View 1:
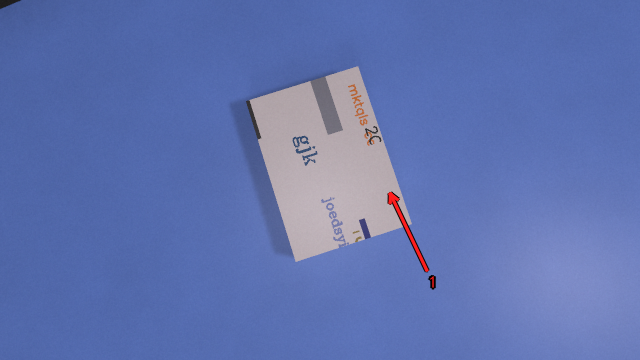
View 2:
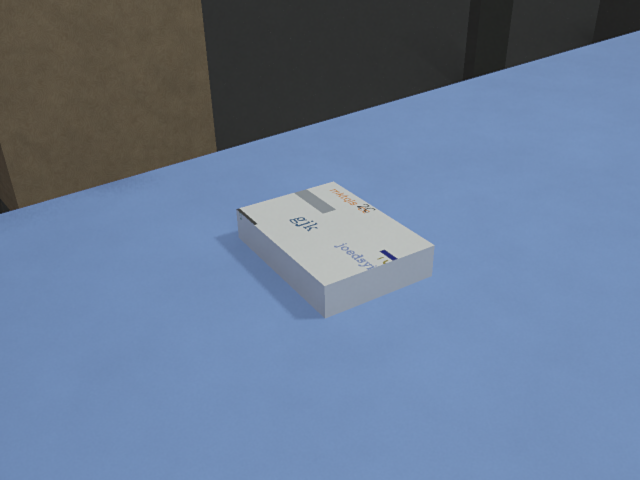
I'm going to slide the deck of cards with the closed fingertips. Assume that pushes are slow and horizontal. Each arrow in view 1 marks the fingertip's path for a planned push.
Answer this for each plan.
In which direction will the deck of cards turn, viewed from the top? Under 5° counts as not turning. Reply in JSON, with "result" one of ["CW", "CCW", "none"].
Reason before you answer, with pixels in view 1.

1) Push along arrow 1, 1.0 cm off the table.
Center of mass: [327, 164]
Path: [426, 270] to [390, 193]
Looking along the push, its line passes 2.2 cm right of the center of mass.
Pushing on the right turns it counterclockwise.
Answer: {"result": "CCW"}
